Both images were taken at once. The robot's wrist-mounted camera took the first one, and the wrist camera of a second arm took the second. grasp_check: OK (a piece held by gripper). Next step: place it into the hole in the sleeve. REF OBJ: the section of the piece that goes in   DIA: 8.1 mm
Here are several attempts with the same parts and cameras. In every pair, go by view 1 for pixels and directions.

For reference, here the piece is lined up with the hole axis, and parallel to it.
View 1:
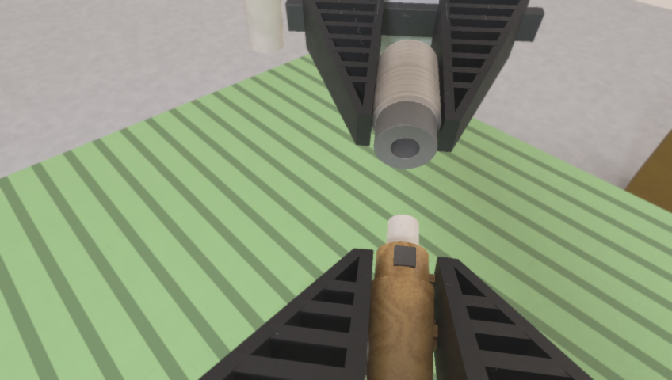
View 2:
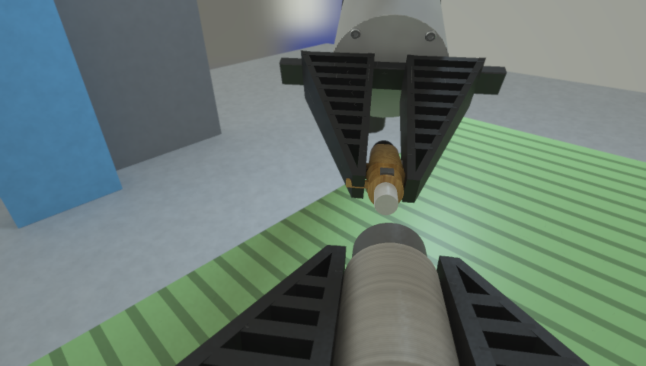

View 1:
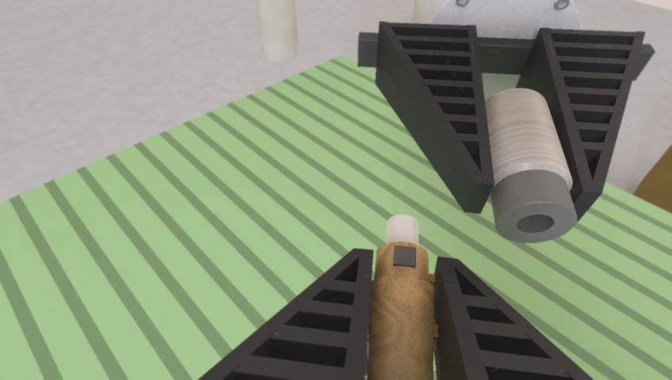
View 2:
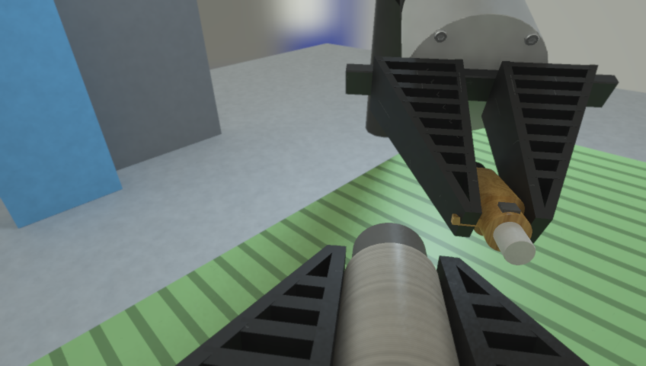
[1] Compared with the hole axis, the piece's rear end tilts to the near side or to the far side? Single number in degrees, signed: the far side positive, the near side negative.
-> 0

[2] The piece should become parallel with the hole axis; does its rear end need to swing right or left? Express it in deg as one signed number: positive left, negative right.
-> 0

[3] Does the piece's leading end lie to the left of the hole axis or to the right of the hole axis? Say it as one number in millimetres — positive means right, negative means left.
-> -32.8

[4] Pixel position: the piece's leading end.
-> [402, 222]

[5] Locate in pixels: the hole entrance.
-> [535, 224]

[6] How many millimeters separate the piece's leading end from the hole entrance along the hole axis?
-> 4.2 mm

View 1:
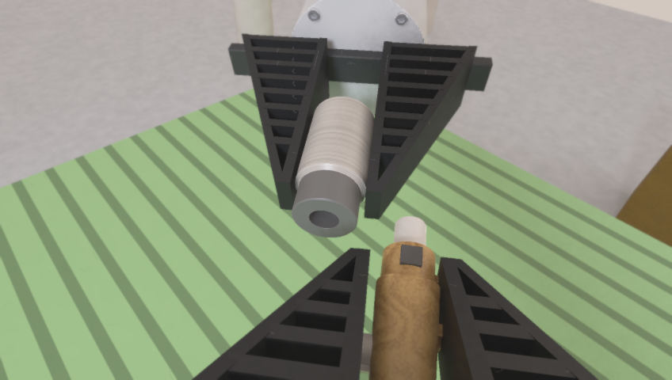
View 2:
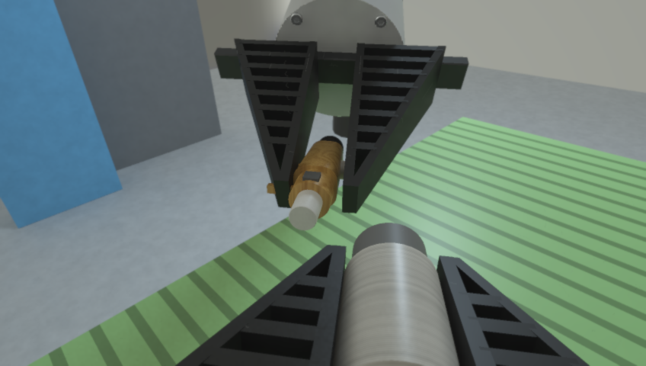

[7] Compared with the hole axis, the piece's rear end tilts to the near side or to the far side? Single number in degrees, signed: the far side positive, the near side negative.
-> -2

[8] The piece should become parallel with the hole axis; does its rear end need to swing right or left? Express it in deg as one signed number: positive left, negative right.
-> -2

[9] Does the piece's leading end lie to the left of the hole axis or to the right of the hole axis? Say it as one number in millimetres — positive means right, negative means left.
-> 23.9

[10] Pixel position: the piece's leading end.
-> [410, 225]

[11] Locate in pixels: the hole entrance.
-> [323, 219]

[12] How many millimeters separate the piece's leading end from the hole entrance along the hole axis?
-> 3.1 mm

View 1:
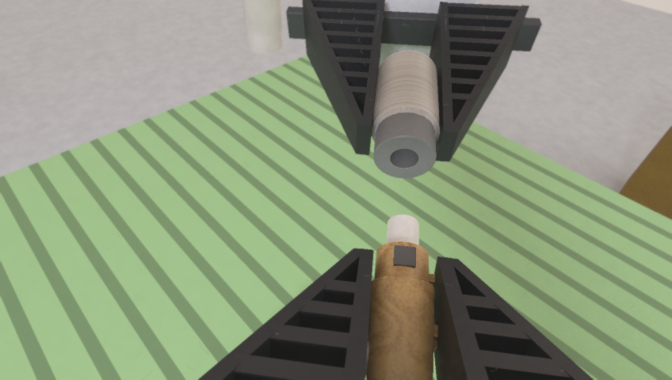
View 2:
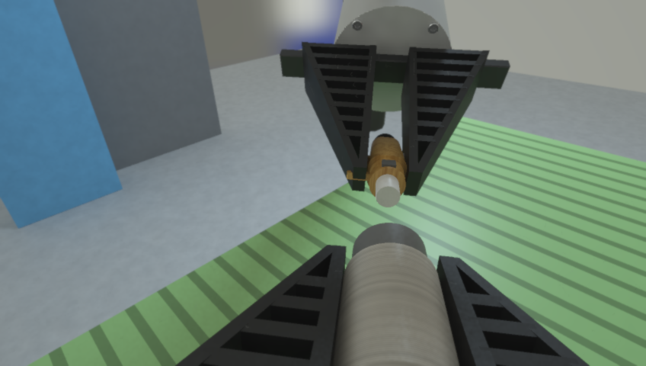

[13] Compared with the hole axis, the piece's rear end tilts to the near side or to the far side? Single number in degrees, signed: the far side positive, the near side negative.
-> 0

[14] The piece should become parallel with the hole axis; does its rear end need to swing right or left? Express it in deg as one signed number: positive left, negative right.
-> 0

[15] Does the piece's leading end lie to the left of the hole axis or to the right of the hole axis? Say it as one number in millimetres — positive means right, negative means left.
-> 0.2

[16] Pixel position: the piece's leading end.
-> [403, 222]

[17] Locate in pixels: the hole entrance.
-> [404, 159]

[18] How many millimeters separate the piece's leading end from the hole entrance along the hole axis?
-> 26.7 mm

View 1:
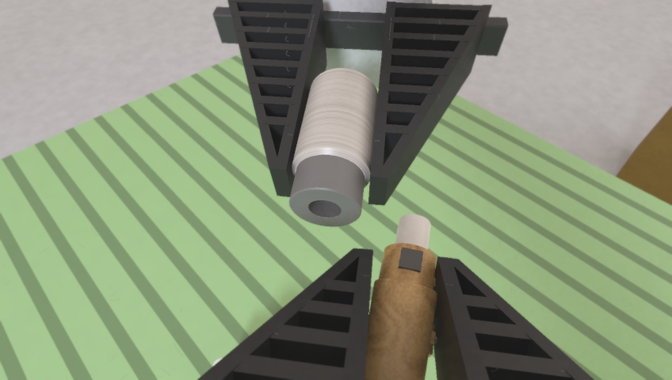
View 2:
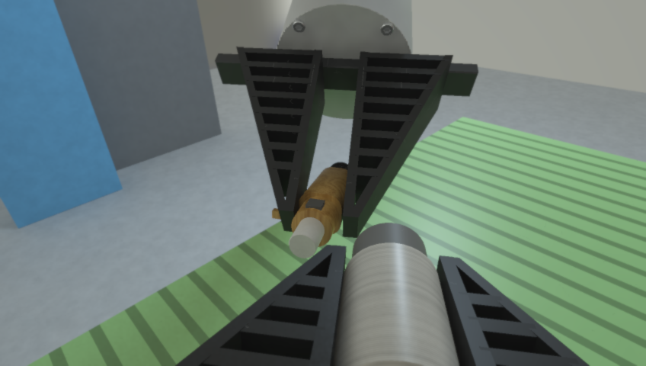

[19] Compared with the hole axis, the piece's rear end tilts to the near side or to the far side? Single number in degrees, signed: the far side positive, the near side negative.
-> 1

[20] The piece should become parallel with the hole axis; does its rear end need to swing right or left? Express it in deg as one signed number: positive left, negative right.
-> -7

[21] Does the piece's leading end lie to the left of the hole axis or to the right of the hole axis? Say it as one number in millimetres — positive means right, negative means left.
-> 23.7

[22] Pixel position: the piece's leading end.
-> [414, 222]

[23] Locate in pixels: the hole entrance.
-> [324, 209]

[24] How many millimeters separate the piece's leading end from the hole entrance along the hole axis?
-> 0.6 mm

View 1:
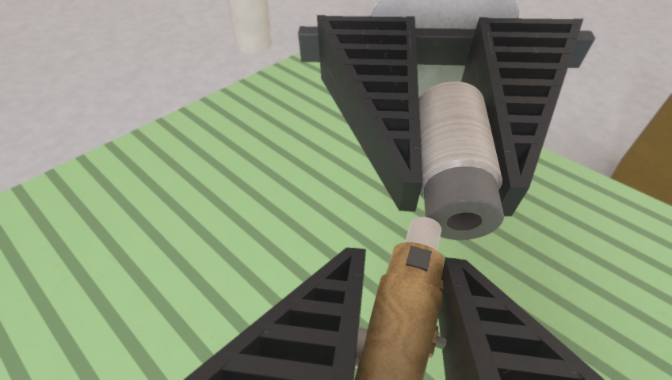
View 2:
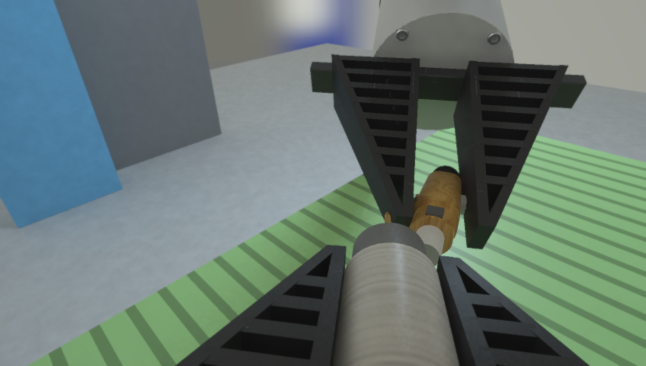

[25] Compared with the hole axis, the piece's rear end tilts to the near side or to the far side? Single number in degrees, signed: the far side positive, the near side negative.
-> -5

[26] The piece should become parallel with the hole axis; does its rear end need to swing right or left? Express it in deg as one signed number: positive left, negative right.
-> -14

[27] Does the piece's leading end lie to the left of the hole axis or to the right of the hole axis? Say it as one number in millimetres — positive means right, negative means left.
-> -9.6

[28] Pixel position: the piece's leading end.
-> [426, 225]

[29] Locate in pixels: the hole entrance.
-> [464, 222]

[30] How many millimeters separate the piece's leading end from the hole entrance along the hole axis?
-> 1.3 mm
